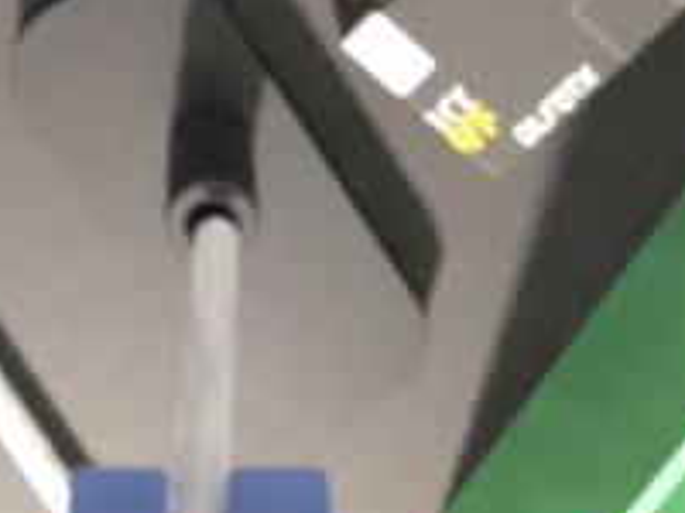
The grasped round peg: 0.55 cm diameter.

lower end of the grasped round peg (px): (216, 238)
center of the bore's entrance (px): (212, 224)
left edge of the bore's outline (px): (185, 224)
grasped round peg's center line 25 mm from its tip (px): (210, 331)
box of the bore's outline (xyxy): [185, 200, 238, 247]
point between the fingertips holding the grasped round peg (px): (198, 497)
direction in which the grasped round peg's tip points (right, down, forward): [0.04, -0.45, 0.89]
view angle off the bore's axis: 27°
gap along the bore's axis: 3 mm
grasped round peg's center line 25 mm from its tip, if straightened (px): (218, 335)
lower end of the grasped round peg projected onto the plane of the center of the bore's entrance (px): (216, 227)
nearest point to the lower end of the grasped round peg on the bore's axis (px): (212, 235)
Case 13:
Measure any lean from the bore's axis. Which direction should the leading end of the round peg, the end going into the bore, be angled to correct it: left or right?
left
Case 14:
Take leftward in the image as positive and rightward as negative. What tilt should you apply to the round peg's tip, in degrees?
2°
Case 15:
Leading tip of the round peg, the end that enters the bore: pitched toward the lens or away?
Away
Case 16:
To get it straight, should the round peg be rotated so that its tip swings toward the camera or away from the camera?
Toward the camera
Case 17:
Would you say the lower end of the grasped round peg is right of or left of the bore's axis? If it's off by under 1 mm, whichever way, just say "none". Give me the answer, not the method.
none
